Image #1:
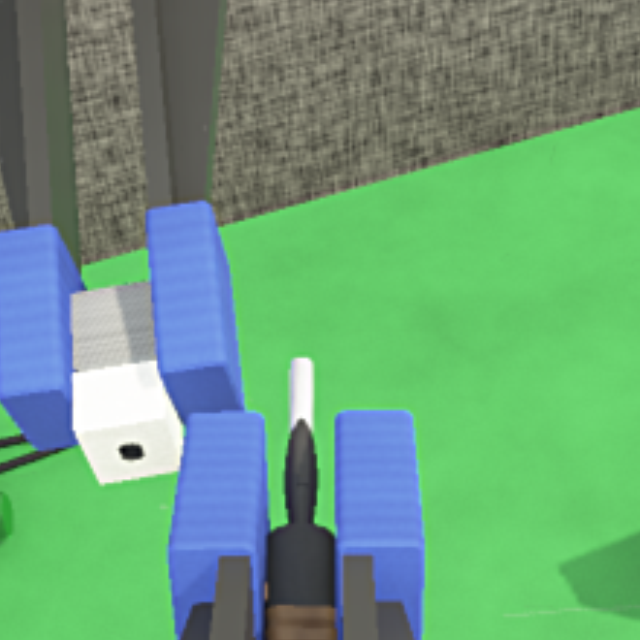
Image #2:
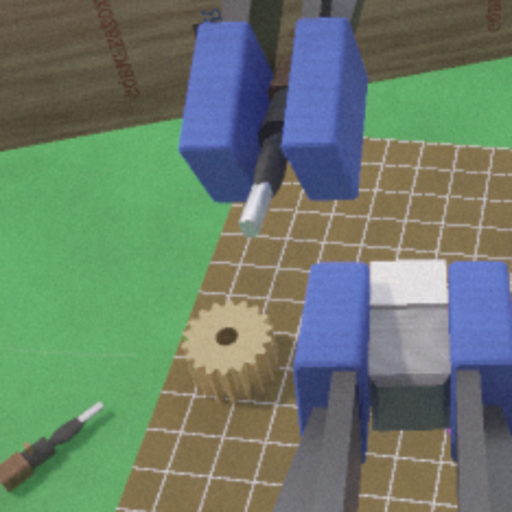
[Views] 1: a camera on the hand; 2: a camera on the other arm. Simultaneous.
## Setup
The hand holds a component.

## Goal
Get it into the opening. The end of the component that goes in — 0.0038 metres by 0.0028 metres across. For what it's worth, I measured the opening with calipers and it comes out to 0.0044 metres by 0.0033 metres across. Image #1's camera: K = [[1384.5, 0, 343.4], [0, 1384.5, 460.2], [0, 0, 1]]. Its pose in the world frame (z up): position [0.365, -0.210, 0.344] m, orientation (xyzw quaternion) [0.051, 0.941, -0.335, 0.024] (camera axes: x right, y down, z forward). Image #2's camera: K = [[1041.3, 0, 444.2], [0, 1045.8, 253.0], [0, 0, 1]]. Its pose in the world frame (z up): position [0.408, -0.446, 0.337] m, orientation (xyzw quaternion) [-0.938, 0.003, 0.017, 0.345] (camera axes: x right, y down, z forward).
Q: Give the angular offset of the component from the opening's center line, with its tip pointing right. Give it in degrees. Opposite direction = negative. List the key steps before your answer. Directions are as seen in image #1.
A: Tip at [301, 365]
30 mm back along its center line: [300, 575]
If it were straight, that would be at [329, 567]
The difference has a component of 28.9 px left
At about 8.42 px/mm, that's 28.9 / 8.42 = 3.4 mm
Its tail end leans asin(3.4 / 30) = 7° that way, so its tip points right
Answer: 7
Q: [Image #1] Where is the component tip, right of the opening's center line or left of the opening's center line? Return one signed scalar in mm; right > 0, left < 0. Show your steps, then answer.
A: Tip at [301, 365], opening at [131, 452]
Gap along the axis ≈ 0.6 mm
Pushed straight in, it lands at [300, 361]
Its miss has a component of 176.9 px right
Scale that way ≈ 7.47 px/mm
Offset = 176.9 / 7.47 = 23.7 mm
Answer: 23.7
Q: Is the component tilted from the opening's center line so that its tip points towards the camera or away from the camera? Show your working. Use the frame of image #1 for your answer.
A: Tip at [301, 365]
30 mm back along its center line: [300, 575]
If it were straight, that would be at [329, 567]
The difference has a component of 7.6 px away from the camera
At about 4.07 px/mm, that's 7.6 / 4.07 = 1.9 mm
Its tail end leans asin(1.9 / 30) = 4° that way, so its tip points towards the camera
Answer: towards
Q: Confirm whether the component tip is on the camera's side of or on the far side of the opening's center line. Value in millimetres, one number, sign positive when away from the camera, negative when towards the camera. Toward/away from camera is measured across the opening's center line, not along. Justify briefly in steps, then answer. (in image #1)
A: Image #1: tip at [301, 365], opening at [131, 452]
Image #2: tip at [248, 229], opening at [409, 289]
Let g be the gap along the axis, d the offset away from image #1's camera, and s the offset to the right in image #1
s ≈ 23.7 mm
In image #1 it looks -10.0 mm out along the axis: 0.83 g + 0.56 d - 0.04 s = -10.0
In image #2 it looks 10.0 mm out along the axis: 0.71 g - 0.7 d - 0.1 s = 10.0
Solving: g = 0.6 mm, d = -17.1 mm
Answer: -17.1
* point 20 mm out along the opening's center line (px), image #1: [138, 578]
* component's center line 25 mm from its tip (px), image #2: [280, 141]
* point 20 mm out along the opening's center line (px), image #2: [408, 212]
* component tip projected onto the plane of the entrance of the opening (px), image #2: [248, 231]
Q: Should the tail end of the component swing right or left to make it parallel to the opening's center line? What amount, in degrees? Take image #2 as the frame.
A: left, 7 degrees
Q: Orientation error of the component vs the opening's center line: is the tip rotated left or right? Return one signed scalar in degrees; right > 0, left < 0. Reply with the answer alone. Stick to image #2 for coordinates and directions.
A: -7
